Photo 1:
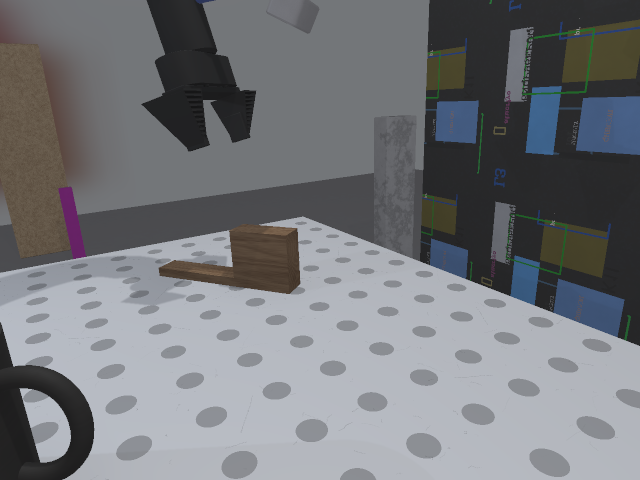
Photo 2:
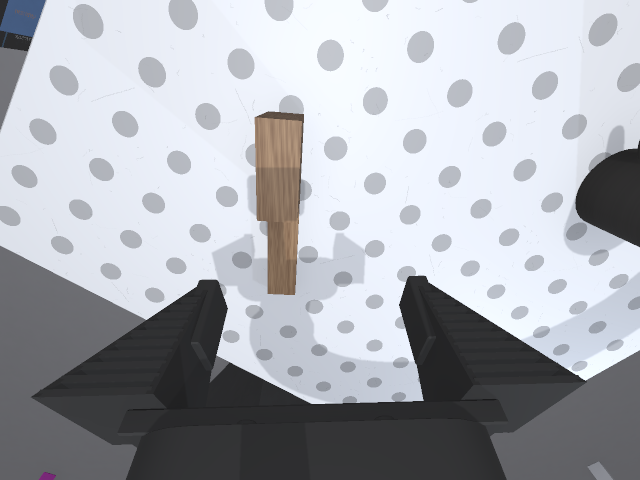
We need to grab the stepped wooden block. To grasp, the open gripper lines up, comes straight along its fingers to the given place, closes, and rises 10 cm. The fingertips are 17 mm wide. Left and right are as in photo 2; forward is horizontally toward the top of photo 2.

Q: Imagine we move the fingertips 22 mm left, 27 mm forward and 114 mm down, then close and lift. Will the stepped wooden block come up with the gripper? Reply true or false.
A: true

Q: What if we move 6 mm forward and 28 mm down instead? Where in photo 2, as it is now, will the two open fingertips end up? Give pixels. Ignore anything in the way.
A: (237, 248) and (388, 246)

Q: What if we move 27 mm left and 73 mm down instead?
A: (212, 223) and (328, 221)

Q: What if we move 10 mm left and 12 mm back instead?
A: (205, 318) and (376, 314)
